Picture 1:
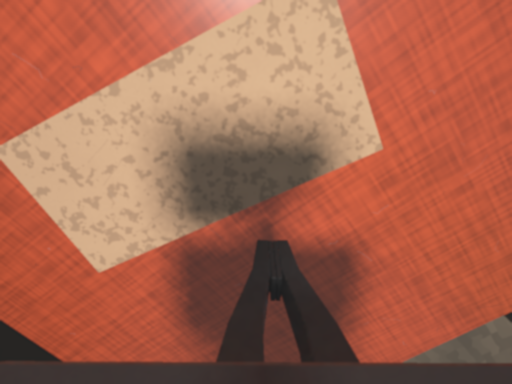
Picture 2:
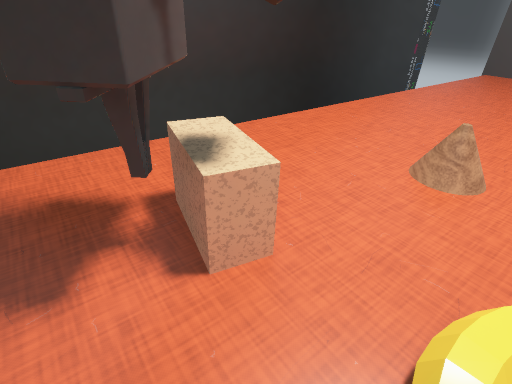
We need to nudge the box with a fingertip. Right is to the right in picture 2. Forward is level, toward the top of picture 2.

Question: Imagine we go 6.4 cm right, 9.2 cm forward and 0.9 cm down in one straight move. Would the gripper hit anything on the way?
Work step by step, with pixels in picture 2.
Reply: Path of the gripper's tip: [142, 173] to [241, 140]
Height above the table: 6.1 cm to 5.2 cm
After 2.4 cm, a finger hits the box at [177, 137].
Answer: Yes.
